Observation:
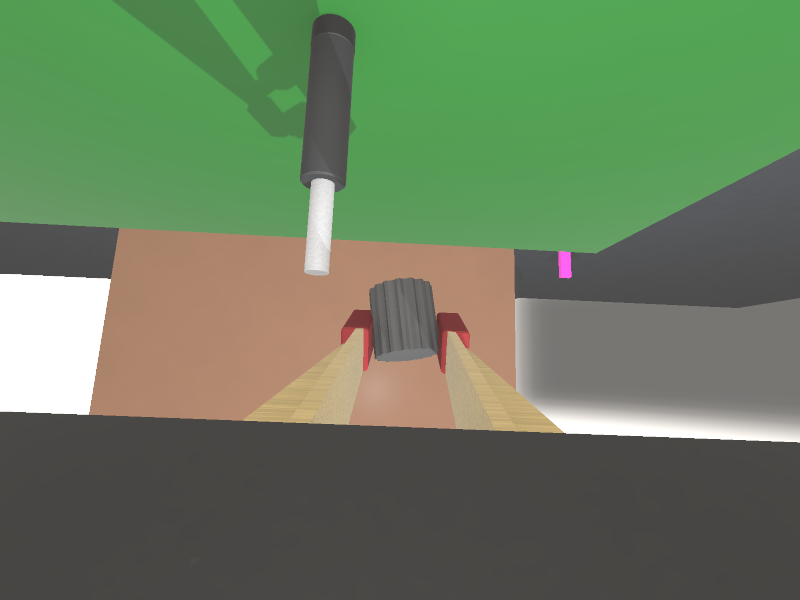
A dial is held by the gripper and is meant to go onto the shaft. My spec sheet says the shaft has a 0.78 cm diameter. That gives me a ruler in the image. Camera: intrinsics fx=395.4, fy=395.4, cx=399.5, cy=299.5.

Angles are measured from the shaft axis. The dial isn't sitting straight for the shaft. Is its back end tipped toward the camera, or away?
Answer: Toward
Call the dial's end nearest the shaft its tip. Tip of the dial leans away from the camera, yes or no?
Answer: Yes
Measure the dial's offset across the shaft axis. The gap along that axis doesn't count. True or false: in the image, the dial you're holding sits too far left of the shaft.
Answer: False
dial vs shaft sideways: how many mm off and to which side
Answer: 28.2 mm, right
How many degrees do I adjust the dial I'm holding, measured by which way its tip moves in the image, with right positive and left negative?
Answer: 7.1°
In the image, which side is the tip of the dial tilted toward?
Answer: Left
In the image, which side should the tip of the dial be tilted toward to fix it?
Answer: Right
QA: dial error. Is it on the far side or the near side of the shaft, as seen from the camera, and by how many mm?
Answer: Far side, 7.6 mm
